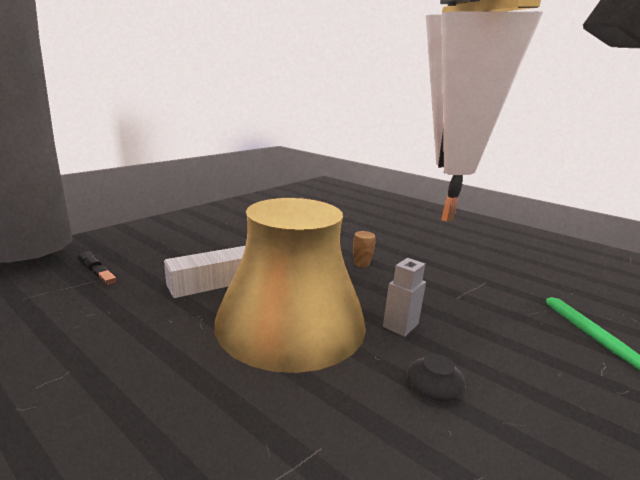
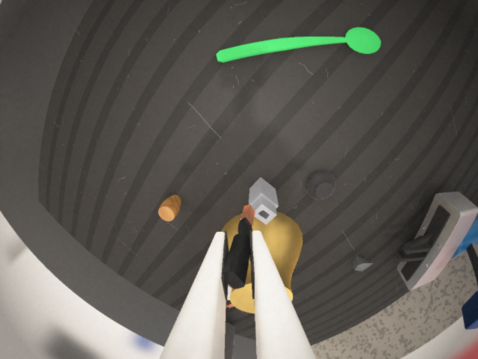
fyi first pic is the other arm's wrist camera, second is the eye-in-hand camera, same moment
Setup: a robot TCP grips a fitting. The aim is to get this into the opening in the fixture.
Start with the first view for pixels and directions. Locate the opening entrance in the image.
x=410, y=264
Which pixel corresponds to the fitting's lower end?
x=447, y=220
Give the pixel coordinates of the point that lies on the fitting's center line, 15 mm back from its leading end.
x=452, y=197
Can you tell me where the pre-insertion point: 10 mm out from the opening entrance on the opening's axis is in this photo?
x=413, y=250
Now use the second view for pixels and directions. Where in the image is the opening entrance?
x=264, y=214
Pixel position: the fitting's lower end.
x=249, y=209
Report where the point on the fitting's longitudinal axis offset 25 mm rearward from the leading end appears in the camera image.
x=244, y=231
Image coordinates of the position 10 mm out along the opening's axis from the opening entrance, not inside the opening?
x=264, y=221
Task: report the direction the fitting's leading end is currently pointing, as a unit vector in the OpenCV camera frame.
[0.16, -0.34, 0.93]
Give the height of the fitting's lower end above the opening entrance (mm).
27.9
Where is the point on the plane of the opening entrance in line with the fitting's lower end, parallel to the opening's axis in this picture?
x=251, y=189
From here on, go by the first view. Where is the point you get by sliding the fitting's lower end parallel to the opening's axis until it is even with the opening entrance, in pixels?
x=440, y=258
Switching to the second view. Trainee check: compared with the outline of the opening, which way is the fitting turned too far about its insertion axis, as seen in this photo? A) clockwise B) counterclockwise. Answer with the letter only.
A
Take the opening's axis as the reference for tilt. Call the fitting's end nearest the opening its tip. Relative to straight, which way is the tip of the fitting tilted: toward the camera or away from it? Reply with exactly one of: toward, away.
away
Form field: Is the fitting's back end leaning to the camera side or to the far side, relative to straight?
The back end leans 4° to the camera side.
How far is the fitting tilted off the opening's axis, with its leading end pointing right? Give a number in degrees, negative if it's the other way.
4
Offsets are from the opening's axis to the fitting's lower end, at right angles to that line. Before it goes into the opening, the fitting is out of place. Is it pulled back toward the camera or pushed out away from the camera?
Pulled back
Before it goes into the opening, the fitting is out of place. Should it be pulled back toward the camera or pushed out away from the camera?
Pushed out
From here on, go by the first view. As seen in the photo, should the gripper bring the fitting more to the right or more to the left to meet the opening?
It should bring it more to the left.
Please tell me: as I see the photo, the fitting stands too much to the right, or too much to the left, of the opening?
Too much to the right
